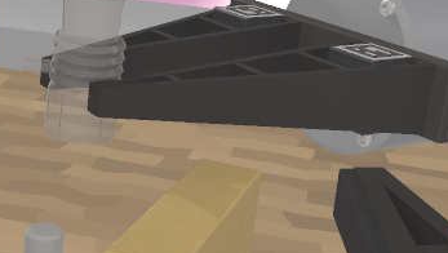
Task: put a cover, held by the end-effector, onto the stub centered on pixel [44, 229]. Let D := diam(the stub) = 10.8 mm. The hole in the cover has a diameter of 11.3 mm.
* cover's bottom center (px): [79, 131]
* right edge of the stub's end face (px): [61, 230]
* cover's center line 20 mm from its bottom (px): [87, 60]
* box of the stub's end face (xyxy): [28, 222, 61, 236]
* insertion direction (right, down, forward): [-0.07, 0.94, 0.34]
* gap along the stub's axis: 27 mm
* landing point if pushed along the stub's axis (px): [73, 224]
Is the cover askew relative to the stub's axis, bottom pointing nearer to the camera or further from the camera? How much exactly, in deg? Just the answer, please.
3 degrees further
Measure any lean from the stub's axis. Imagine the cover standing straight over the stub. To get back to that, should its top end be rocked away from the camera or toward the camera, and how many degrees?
Away from the camera, 3 degrees.
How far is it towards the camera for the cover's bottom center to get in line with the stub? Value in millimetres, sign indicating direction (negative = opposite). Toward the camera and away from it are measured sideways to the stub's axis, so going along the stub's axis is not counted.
5
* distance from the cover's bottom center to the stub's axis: 9 mm
